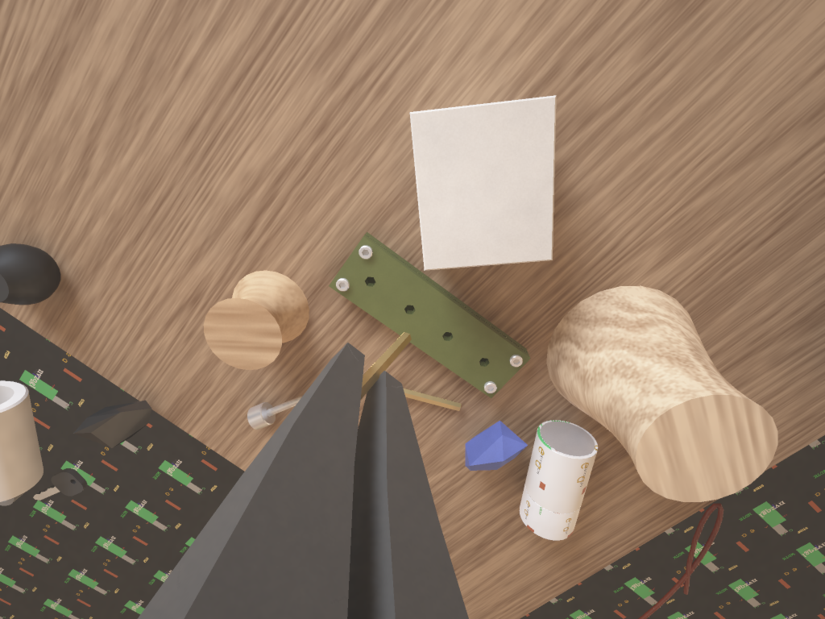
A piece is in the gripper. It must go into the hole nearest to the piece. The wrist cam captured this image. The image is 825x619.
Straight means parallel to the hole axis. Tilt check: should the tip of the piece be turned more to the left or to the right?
left

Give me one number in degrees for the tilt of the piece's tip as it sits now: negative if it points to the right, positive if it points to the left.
-12°

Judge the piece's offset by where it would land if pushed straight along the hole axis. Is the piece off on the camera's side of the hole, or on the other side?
the camera's side

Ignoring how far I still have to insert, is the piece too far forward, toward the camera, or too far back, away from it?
It's too far forward.

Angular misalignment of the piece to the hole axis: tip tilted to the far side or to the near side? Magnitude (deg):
far side, 7 degrees

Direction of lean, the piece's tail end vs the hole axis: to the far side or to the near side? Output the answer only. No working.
near side
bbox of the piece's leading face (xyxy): [400, 332, 411, 342]
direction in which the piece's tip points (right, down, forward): [0.24, -0.22, 0.95]
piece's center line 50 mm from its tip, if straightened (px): (395, 403)
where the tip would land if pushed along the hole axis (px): (411, 306)
